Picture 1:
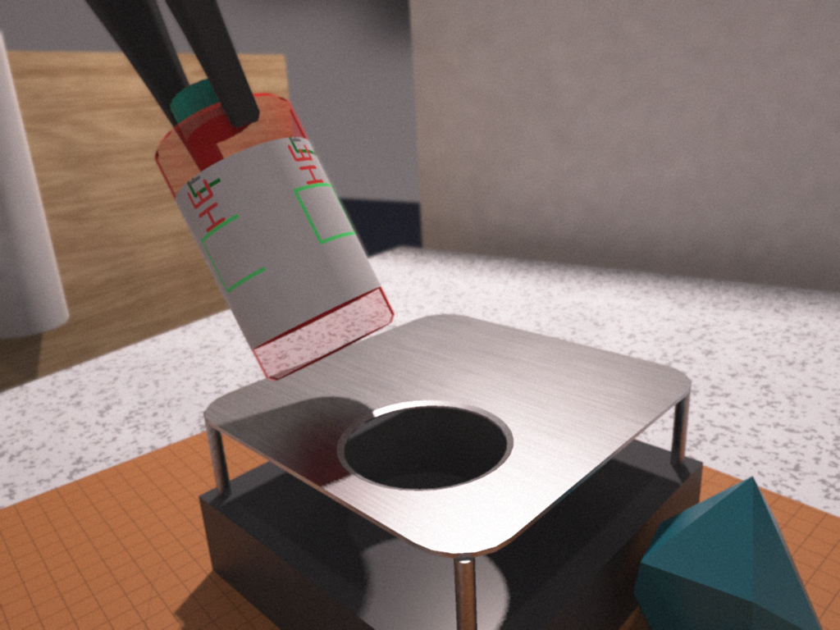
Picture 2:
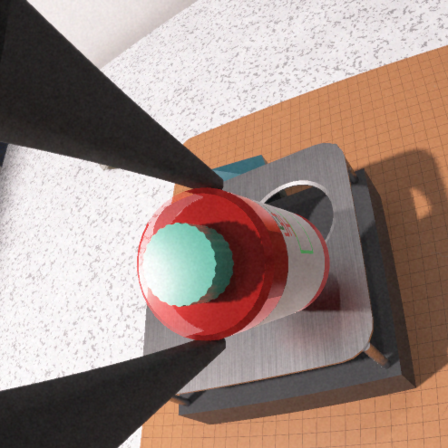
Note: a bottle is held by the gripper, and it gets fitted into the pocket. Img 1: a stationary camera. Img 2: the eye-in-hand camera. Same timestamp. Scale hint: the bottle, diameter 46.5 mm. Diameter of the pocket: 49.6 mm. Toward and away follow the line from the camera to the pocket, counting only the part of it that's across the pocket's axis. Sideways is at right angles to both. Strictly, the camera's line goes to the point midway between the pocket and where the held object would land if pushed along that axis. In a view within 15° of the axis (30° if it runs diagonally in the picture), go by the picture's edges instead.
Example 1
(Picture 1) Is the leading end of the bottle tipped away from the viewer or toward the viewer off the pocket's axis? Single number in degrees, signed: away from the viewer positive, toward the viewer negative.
-19
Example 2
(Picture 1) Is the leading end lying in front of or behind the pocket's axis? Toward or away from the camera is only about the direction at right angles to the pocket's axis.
behind
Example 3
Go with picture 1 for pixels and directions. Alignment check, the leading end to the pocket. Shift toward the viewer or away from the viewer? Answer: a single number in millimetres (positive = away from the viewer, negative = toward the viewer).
-24.9
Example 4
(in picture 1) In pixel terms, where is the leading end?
(334, 351)
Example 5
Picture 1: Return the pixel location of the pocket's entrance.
(425, 440)
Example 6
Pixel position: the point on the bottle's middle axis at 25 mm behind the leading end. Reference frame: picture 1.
(299, 282)
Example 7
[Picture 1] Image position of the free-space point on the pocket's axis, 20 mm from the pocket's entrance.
(421, 380)
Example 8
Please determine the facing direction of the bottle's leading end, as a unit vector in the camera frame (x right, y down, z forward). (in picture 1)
[0.45, 0.89, 0.03]
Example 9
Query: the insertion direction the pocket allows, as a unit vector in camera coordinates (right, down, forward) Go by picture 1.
[0.05, 0.94, 0.32]
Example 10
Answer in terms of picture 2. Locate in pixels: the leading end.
(279, 263)
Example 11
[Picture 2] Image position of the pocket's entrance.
(289, 223)
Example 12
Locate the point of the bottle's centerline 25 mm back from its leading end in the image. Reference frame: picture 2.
(260, 263)
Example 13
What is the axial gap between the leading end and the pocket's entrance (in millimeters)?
21.6
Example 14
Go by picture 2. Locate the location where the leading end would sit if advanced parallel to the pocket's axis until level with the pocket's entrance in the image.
(300, 282)
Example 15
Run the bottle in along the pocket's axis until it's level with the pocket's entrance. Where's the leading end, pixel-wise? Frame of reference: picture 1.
(340, 410)
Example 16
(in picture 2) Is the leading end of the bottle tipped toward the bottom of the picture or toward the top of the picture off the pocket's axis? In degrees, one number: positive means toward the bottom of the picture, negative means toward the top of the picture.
-10
